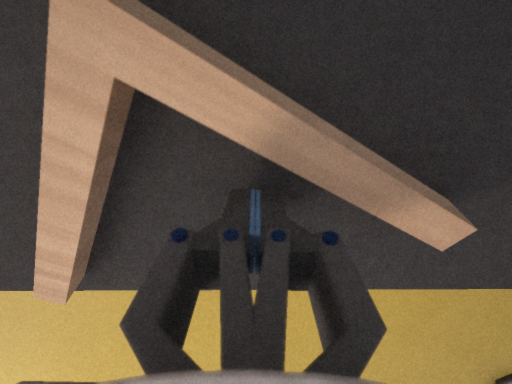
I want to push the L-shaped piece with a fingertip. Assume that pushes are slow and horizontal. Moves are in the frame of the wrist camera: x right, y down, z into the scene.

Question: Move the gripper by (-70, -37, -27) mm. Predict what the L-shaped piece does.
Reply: It slides along with almost no turn.
